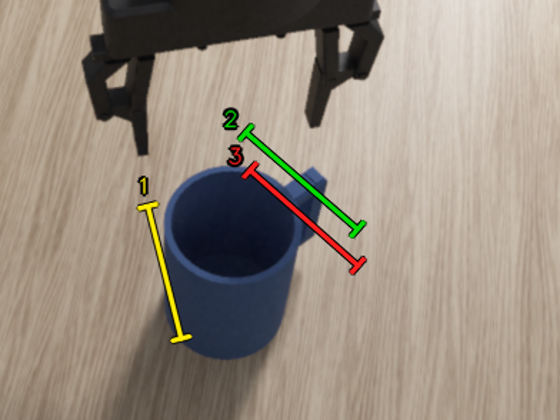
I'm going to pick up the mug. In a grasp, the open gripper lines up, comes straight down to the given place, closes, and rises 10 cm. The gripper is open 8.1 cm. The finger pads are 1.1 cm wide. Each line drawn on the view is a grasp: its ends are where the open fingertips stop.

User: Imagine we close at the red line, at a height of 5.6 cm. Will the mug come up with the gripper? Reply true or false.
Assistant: true
